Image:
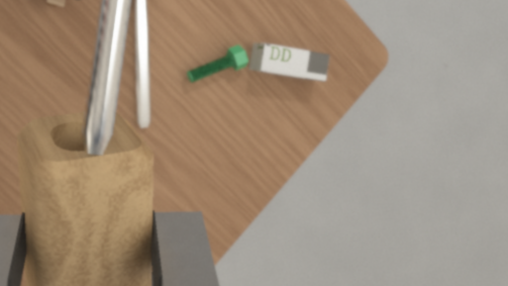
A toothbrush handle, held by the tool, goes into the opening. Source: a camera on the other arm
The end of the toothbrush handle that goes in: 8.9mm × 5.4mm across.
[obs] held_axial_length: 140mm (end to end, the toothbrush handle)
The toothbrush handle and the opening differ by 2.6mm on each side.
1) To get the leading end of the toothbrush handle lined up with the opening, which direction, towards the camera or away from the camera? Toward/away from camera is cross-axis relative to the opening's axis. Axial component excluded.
away
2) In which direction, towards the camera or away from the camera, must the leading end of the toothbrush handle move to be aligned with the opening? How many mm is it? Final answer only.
10 mm away
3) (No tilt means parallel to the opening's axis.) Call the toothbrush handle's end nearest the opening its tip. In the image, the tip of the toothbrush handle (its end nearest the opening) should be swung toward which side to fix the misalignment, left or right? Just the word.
right
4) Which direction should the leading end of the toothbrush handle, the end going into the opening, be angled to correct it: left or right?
right
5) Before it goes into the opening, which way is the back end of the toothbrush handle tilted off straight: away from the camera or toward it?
The back end is tilted 23° away from the camera.
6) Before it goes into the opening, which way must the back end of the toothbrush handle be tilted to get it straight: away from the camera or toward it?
The back end must be tilted 23° toward the camera.
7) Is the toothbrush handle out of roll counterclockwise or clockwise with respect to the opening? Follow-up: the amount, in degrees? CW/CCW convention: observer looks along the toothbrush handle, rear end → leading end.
9° clockwise
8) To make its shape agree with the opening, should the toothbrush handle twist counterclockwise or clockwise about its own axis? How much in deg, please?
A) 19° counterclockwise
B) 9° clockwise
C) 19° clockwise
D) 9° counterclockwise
D
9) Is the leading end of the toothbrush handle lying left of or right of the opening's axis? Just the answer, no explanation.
right
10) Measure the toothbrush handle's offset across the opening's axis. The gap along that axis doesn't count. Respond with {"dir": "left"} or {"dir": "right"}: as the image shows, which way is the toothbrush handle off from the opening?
{"dir": "right"}
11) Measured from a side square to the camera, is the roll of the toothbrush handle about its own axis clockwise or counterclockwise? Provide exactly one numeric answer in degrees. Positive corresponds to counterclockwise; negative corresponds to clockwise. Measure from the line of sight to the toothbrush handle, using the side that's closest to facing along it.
8
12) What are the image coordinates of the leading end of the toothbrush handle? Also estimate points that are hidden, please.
(94, 153)
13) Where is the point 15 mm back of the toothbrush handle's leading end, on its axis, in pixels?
(105, 72)
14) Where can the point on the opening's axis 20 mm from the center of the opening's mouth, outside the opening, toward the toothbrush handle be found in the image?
(76, 39)
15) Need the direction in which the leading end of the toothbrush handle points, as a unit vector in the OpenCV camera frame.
[-0.13, 0.99, -0.08]
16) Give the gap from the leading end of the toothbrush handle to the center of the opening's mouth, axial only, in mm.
1
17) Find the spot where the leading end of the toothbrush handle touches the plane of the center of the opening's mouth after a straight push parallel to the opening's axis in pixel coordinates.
(94, 159)
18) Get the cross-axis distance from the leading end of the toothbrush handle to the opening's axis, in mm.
11
